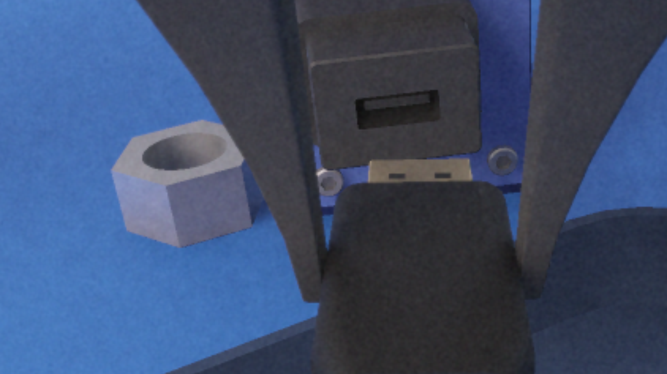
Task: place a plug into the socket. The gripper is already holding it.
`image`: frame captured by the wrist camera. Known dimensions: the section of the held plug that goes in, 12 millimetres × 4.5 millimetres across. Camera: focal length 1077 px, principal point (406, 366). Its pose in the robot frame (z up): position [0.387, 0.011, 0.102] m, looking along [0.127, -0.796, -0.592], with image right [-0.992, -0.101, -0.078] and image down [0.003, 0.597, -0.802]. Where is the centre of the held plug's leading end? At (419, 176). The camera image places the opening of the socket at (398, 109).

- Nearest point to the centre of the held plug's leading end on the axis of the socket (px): (424, 212)
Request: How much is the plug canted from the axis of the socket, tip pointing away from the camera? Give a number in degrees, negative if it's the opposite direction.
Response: +6.4
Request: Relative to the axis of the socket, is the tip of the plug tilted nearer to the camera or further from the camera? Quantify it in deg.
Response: Further, 6.4°
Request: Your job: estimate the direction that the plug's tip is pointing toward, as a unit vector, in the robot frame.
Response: [0.10, -0.99, -0.10]
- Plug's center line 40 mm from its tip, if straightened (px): (471, 371)
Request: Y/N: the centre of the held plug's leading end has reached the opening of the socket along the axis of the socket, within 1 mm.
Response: No
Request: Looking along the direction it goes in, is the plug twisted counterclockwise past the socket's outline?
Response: No.
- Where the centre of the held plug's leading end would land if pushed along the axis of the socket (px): (394, 78)
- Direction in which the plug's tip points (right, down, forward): [0.01, -0.51, 0.86]
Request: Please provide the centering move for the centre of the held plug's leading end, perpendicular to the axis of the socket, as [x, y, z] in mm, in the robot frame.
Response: [-0.2, 0.0, -4.9]
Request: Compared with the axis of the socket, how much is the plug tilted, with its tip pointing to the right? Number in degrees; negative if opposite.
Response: +5.0
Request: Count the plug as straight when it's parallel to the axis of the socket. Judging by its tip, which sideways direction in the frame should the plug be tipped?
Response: Left
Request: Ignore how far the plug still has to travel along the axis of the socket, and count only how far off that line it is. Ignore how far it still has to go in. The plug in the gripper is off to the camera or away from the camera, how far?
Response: To the camera, 4.8 mm.
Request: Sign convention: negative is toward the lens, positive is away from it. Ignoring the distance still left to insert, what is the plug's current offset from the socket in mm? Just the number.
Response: -4.8
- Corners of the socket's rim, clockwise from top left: (354, 99), (438, 89), (440, 120), (358, 130)
